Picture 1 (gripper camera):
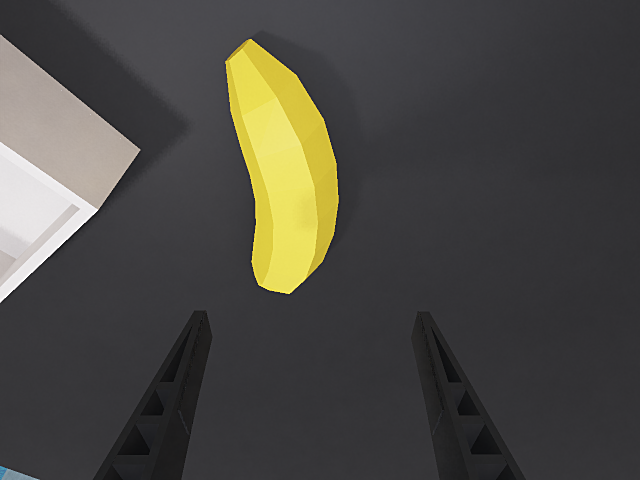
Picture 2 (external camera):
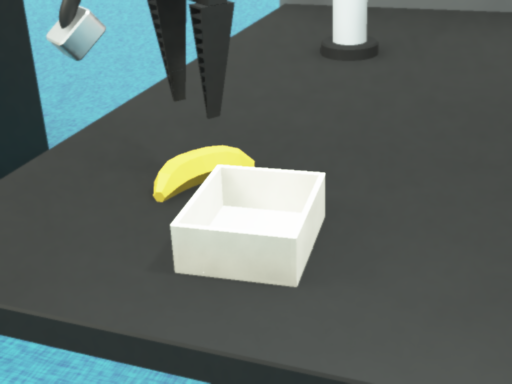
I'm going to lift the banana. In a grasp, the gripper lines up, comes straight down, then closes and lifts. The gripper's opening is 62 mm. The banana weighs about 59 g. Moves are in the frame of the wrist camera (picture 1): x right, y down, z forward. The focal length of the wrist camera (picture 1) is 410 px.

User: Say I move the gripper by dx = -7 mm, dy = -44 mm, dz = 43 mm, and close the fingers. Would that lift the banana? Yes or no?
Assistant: Yes

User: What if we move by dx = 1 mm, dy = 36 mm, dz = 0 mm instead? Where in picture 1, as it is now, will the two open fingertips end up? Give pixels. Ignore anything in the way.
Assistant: (211, 443) and (416, 443)

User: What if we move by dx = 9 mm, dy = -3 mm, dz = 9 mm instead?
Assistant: (245, 308) and (434, 309)

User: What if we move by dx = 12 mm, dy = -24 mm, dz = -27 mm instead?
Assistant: (230, 244) and (490, 246)

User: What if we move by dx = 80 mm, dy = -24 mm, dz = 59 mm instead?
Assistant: (423, 243) and (561, 244)

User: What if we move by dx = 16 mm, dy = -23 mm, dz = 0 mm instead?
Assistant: (262, 246) and (466, 248)

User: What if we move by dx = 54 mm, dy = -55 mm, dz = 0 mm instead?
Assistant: (387, 140) and (589, 142)

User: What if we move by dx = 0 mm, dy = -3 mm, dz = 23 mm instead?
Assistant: (226, 303) and (399, 303)

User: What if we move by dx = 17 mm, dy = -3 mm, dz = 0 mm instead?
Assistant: (266, 315) and (470, 316)
